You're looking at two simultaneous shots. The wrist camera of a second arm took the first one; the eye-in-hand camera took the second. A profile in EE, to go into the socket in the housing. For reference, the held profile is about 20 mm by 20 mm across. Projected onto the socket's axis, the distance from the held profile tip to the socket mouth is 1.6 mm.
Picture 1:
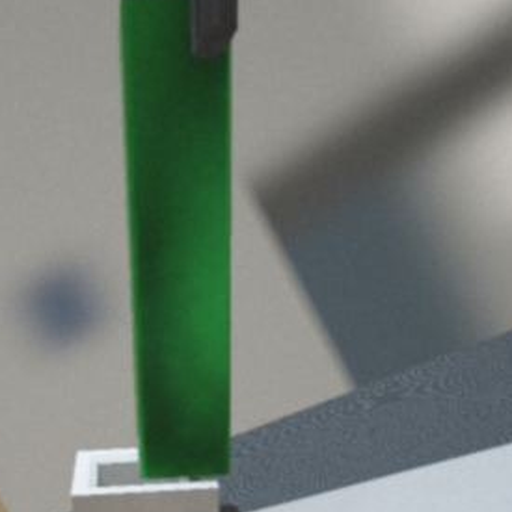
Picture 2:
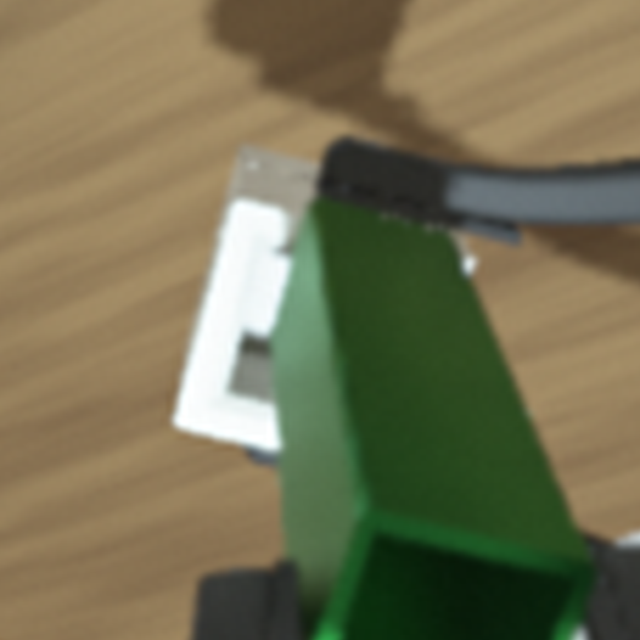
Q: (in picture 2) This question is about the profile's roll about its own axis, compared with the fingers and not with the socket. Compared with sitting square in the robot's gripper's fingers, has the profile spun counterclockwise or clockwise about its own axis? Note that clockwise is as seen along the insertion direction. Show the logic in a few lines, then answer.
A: Across its tip, its midline runs from [287, 267] to [436, 305]
Square in the fingers, that would run from [285, 292] to [439, 281]
So it's rolled about 20° clockwise
So: clockwise

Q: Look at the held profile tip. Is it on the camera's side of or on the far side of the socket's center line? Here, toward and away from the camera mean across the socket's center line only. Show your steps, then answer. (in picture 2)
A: Picture 2: tip at [362, 286], socket at [323, 344]
Picture 1: tip at [181, 462], socket at [140, 467]
Let g be the gap along the axis, d the offset away from picture 2's camera, and s the offset to the right in picture 2
s ≈ 5.9 mm
In picture 2 it looks -7.0 mm out along the axis: 0.34 g + 0.94 d - 0.04 s = -7.0
In picture 1 it looks 0.8 mm out along the axis: 0.95 g - 0.13 d - 0.29 s = 0.8
Solving: g = 1.6 mm, d = -7.8 mm
So: camera's side

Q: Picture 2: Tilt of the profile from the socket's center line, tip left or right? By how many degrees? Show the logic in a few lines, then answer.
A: Tip at [362, 286]
50 mm back along its center line: [397, 439]
If it were straight, that would be at [386, 436]
The difference has a component of 11.0 px right
At about 9.84 px/mm, that's 11.0 / 9.84 = 1.1 mm
Its tail end leans asin(1.1 / 50) = 1° that way, so its tip points left
So: left, 1°

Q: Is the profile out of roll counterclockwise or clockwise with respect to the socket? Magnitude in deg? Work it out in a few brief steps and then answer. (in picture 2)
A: Across its tip, its midline runs from [287, 267] to [436, 305]
Matched to the socket, that would run from [287, 268] to [436, 305]
So it's rolled about 1° clockwise
So: clockwise, 1°

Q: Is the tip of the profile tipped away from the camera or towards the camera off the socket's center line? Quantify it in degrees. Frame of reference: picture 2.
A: towards, 1°
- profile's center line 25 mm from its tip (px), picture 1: [178, 357]
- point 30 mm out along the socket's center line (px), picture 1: [135, 343]
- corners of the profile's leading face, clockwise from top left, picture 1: [136, 451], [215, 447], [231, 475], [141, 480]
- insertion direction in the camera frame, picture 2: [-0.06, -0.32, 0.94]
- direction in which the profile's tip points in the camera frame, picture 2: [-0.08, -0.33, 0.94]
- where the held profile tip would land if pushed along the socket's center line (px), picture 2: [362, 283]
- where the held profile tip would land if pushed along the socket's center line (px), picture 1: [181, 468]
